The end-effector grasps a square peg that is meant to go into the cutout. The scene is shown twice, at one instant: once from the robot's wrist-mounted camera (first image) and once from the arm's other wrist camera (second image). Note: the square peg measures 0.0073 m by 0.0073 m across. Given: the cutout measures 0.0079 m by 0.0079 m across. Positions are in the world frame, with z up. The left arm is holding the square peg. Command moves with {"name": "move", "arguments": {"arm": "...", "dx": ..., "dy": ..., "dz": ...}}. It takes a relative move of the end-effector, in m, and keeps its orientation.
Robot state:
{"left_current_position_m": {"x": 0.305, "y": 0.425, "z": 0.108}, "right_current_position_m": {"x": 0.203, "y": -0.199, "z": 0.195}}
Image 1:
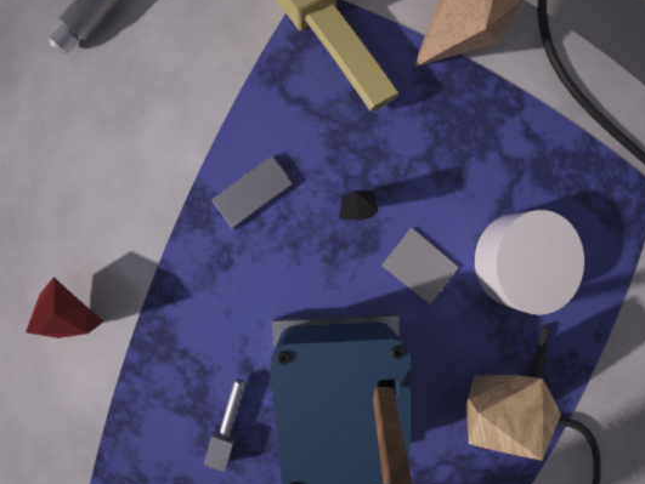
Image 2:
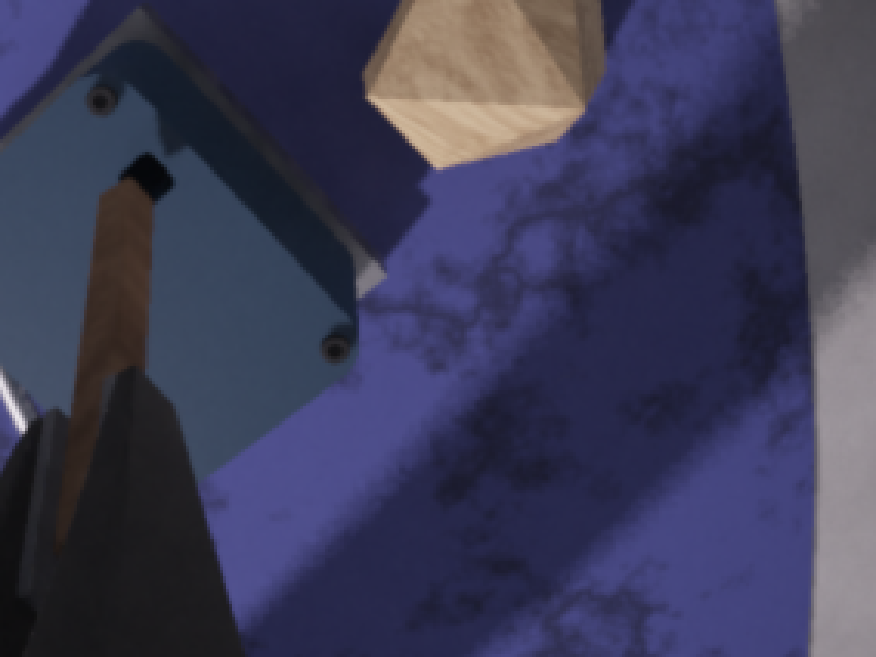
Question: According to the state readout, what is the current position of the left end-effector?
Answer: {"x": 0.305, "y": 0.425, "z": 0.108}

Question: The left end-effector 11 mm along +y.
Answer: {"name": "move", "arguments": {"arm": "left", "dx": 0.000, "dy": 0.011, "dz": 0.000}}
